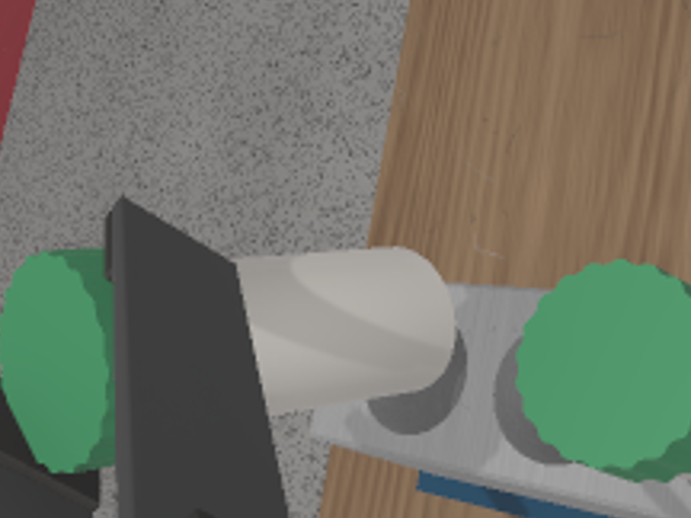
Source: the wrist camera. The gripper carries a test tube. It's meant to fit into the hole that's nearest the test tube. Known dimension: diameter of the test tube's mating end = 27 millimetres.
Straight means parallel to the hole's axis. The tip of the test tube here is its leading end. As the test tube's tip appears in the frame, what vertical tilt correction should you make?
Tip tilted down
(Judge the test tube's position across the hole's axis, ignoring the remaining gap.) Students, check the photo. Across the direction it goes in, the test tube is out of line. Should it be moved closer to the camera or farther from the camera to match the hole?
Closer
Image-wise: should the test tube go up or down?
Down
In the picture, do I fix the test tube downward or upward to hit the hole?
Fix it downward in the picture.
